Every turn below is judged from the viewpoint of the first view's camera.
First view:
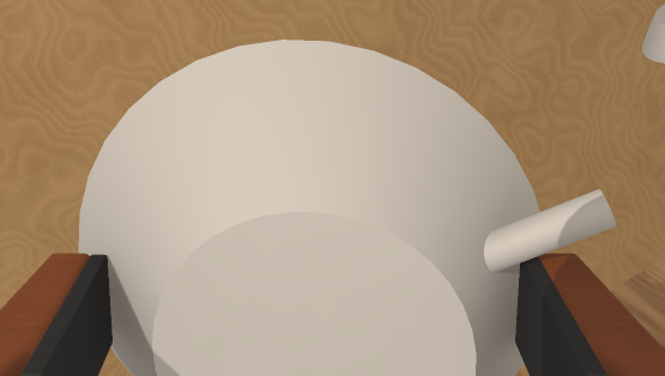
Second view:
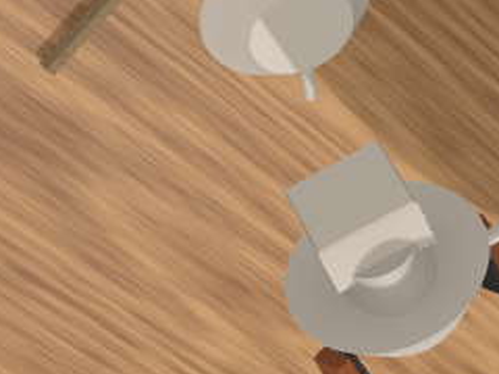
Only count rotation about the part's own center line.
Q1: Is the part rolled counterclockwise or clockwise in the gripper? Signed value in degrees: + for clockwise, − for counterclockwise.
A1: -25
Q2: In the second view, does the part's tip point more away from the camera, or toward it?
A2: Toward
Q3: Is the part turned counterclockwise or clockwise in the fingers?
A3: Counterclockwise
